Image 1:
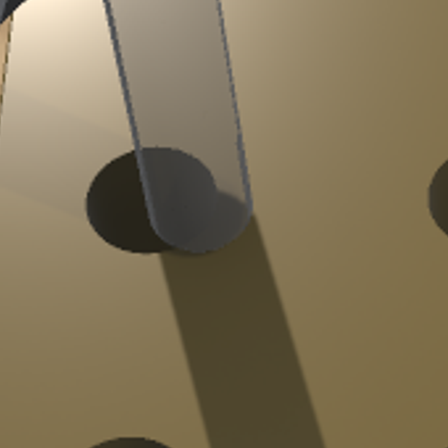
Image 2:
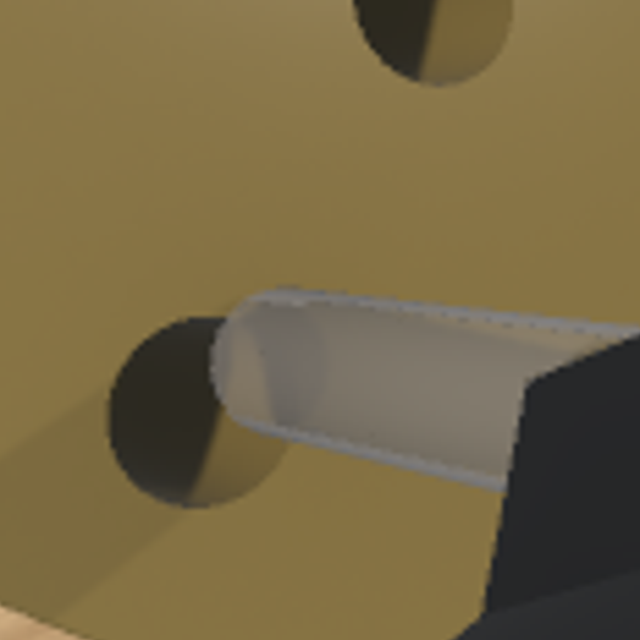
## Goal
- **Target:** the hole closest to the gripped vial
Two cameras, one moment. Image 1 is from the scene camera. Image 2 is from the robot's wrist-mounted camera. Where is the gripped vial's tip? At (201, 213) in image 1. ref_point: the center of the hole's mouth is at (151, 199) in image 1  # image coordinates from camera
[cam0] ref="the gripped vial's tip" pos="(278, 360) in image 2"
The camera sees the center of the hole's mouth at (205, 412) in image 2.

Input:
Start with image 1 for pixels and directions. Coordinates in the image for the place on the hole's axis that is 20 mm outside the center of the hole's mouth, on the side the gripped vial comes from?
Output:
(129, 95)

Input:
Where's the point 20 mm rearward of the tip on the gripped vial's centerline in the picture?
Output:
(182, 109)

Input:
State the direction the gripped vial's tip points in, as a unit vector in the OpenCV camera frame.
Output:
[0.01, 0.57, 0.82]

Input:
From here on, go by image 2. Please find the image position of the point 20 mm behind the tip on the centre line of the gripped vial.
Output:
(400, 382)

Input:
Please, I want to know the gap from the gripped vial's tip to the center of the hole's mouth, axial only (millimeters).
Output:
1.1

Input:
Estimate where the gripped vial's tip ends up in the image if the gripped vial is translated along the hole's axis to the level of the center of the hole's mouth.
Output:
(272, 359)

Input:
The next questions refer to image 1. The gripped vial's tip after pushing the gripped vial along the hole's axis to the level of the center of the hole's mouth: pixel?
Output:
(202, 218)

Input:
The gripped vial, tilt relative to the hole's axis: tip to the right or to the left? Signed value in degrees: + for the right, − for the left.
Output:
0.0

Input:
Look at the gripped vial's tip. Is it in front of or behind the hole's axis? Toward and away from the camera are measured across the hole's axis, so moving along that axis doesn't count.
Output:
In front

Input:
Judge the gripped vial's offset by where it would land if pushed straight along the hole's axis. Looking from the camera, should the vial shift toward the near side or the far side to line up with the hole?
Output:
Far side

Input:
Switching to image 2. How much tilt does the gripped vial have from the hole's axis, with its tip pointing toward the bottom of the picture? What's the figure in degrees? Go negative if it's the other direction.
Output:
0.0
